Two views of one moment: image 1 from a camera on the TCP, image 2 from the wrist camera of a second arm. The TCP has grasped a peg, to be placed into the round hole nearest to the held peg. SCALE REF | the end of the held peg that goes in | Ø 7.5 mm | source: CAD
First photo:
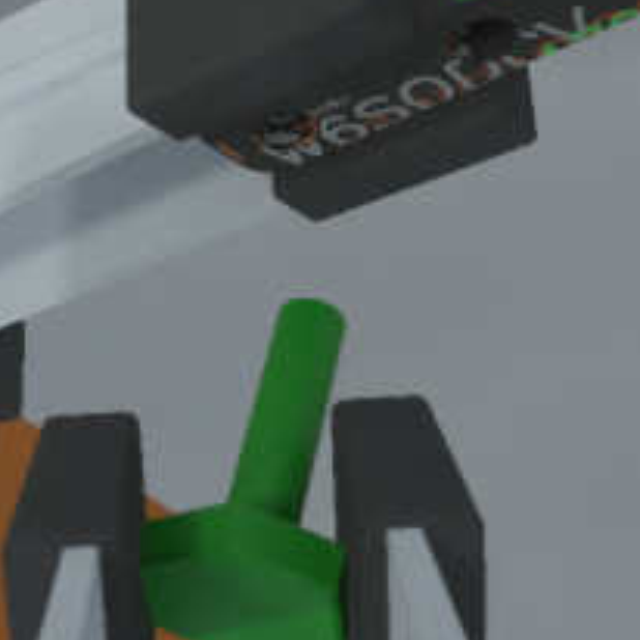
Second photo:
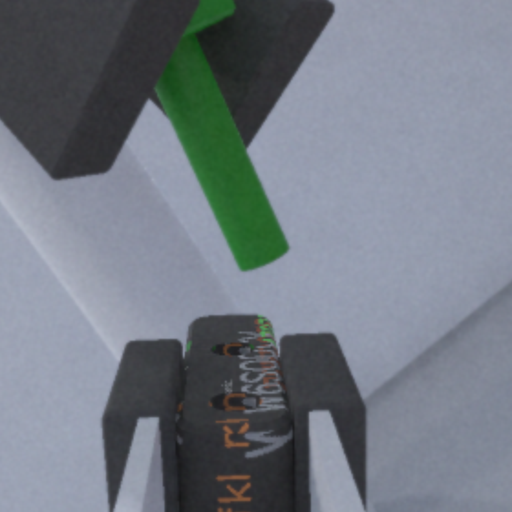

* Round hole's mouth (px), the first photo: (286, 131)
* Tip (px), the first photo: (311, 321)
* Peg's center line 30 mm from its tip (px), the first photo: (252, 556)
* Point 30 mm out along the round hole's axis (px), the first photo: (307, 381)
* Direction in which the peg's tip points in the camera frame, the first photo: [0.23, -0.74, 0.63]
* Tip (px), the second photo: (264, 258)
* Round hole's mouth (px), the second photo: (235, 401)
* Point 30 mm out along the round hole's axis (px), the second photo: (227, 192)
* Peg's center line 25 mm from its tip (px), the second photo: (185, 86)
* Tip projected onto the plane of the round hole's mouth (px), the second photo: (269, 404)
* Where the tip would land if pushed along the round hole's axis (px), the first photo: (297, 153)
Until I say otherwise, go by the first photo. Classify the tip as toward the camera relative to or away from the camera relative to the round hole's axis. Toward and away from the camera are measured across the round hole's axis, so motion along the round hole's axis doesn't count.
Away
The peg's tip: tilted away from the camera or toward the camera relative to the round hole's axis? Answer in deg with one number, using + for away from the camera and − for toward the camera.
+17
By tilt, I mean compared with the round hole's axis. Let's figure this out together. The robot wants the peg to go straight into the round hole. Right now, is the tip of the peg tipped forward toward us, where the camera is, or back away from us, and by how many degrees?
Back away from us, 17 degrees.
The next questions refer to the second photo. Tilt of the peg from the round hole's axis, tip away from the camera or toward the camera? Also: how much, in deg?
Away, 4°
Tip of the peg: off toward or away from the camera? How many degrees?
Away, 4°
